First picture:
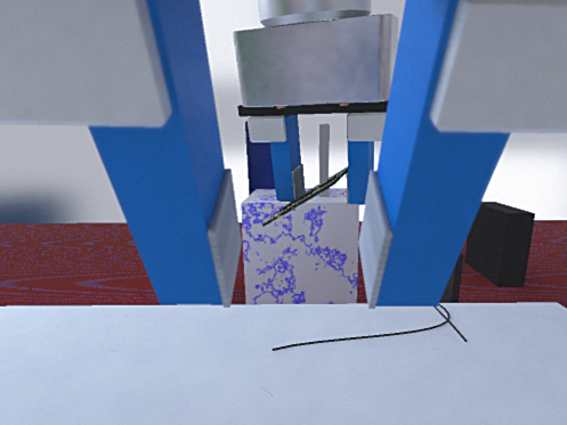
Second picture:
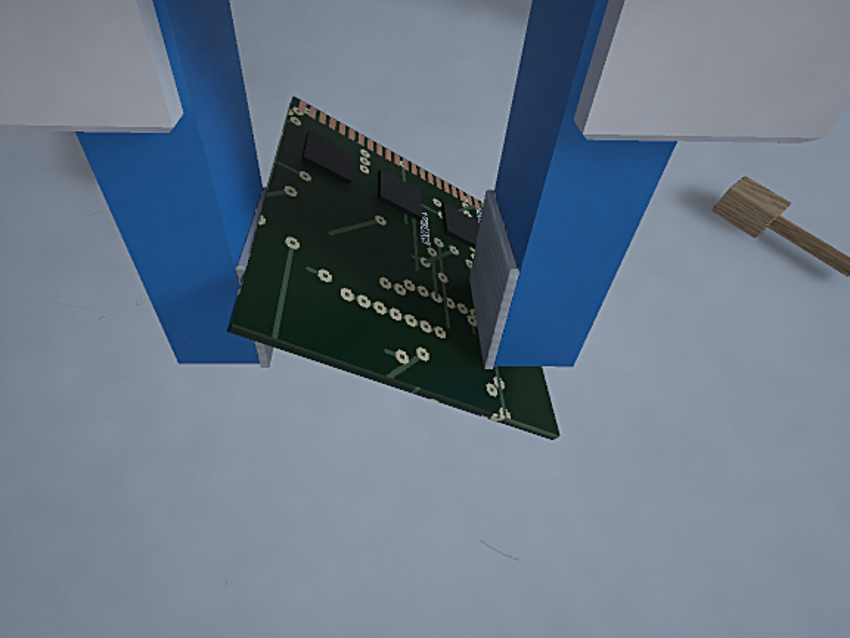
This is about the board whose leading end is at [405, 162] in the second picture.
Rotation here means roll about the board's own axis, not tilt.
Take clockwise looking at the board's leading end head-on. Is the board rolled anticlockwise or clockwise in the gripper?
Anticlockwise
